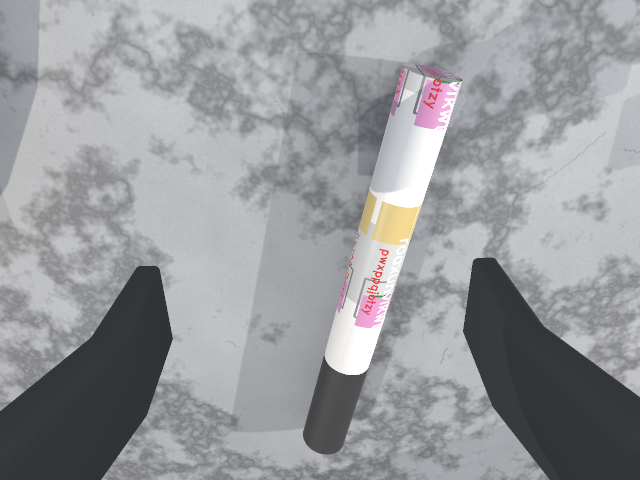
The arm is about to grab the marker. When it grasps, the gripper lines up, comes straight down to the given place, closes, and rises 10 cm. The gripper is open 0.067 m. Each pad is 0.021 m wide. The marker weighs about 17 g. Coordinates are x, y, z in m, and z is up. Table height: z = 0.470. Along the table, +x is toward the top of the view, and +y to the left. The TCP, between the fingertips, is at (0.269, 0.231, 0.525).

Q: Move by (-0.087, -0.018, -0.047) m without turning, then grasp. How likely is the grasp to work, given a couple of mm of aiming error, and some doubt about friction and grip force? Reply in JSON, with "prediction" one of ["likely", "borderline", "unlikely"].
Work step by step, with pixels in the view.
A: Open fingertips: (273, 418) and (451, 413)
Their height above the table: 0.008 m
Way in: clear.
The fingers overlap it by 0.008 m from their tips.
Width at the pads: 0.018 m
Once gripped, the pads press on it head-on.
Weight: about 17 g
Center of mass: (367, 289), 0.060 m horizontally from the middle of where it's gripped
The pads can hold that.
Answer: {"prediction": "likely"}

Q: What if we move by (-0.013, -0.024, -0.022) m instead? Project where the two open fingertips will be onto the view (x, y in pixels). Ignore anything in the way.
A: (279, 296) and (528, 290)

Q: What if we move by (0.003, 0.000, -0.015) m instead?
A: (178, 256) and (453, 249)

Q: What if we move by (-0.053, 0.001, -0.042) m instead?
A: (213, 358) and (411, 353)
